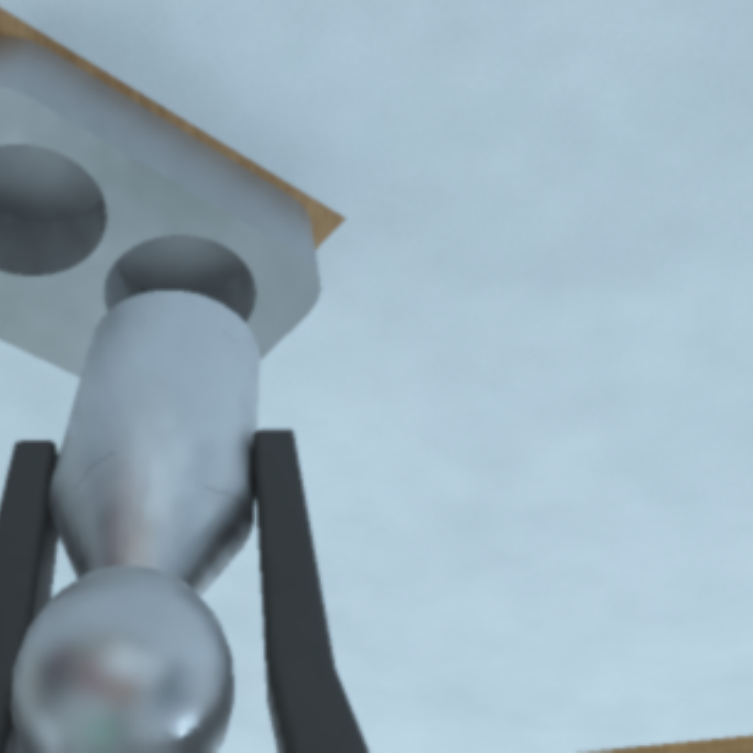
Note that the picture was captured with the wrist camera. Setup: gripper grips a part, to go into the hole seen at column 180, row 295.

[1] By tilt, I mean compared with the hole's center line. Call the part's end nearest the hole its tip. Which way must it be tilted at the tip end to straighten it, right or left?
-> left
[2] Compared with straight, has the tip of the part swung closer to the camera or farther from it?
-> farther
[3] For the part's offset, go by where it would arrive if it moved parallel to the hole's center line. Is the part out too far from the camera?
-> No
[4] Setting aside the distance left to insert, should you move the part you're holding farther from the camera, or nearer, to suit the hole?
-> Farther
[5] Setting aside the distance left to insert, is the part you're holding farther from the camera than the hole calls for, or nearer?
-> Nearer
